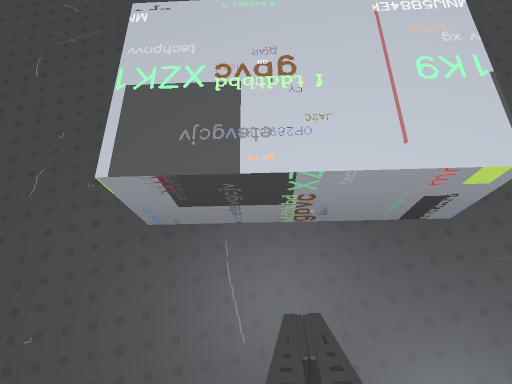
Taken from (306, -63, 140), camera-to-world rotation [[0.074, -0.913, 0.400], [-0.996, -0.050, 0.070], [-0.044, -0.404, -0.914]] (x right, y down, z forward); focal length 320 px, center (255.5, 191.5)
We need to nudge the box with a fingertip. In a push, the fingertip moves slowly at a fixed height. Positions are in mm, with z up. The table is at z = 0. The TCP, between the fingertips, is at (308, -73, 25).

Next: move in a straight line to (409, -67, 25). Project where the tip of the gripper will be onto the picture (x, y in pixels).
(292, 86)

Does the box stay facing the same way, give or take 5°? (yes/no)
yes

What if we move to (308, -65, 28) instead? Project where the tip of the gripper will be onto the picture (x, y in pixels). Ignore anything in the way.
(276, 326)

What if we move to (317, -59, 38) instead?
(260, 292)

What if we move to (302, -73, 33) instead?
(303, 350)

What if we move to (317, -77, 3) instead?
(307, 307)

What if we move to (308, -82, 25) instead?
(330, 332)
